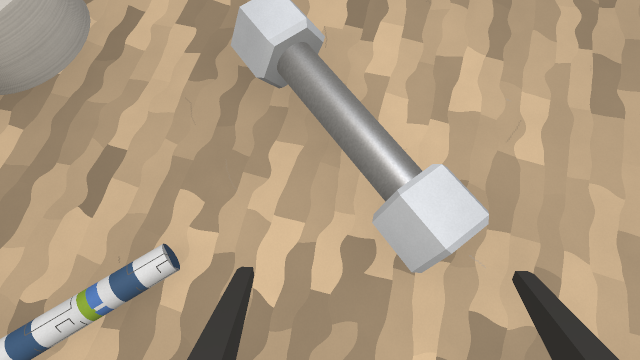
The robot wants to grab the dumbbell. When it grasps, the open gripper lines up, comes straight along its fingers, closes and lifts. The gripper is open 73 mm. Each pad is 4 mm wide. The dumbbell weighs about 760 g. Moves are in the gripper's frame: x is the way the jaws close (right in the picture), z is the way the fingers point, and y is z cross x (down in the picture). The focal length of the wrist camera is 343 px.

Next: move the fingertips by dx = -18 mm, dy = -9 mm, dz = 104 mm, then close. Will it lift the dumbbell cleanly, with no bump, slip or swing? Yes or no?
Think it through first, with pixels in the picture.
Open fingertips: [256, 117] and [393, 117]
Their height above the table: 26 mm
Way in: clear.
The fingers overlap it by 14 mm from their tips.
They meet a corner or a slope.
That's too steep for friction to hold.
Answer: No
